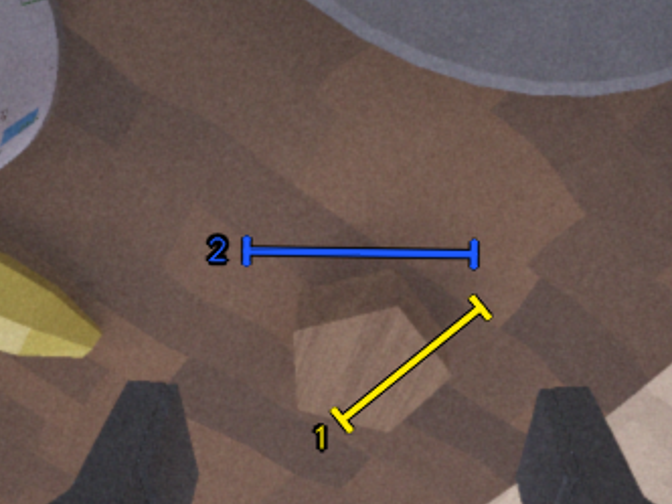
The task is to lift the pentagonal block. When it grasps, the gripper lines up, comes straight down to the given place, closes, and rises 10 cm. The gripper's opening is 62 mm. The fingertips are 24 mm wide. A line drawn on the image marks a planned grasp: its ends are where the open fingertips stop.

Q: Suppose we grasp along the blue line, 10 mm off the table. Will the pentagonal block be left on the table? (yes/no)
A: yes
